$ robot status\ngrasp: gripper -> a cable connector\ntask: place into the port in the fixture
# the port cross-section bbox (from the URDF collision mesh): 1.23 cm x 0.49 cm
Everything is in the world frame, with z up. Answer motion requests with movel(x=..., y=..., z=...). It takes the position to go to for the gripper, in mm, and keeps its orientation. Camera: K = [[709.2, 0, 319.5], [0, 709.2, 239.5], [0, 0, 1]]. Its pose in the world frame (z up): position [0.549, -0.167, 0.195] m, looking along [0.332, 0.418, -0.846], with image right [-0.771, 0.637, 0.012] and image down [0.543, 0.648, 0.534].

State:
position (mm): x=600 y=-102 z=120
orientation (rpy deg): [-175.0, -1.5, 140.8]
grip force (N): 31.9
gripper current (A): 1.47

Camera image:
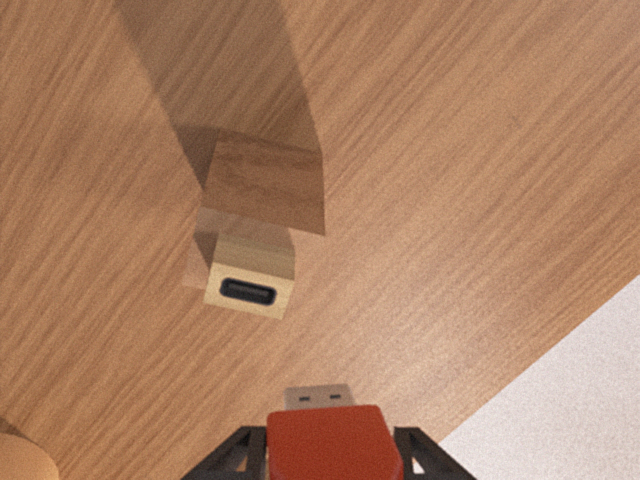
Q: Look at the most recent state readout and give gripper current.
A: 1.47 A
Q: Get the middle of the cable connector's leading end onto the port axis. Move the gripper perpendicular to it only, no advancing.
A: movel(x=620, y=-103, z=120)
